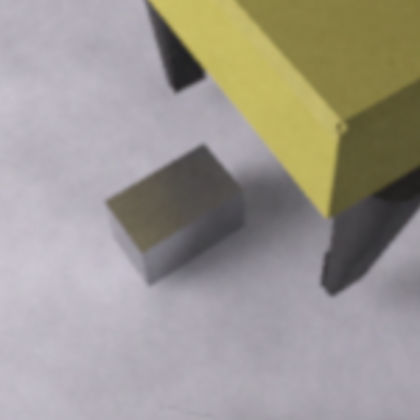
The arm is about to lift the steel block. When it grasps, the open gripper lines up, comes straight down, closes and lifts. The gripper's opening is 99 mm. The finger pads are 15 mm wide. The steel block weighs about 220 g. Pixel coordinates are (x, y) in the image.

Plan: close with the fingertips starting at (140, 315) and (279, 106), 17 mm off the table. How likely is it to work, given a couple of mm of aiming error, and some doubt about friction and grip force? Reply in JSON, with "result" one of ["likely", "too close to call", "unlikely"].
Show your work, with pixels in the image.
Way in: clear.
The fingers overlap it by 9 mm from their tips.
They meet a corner or a slope.
That's too steep for friction to hold.
Answer: {"result": "unlikely"}
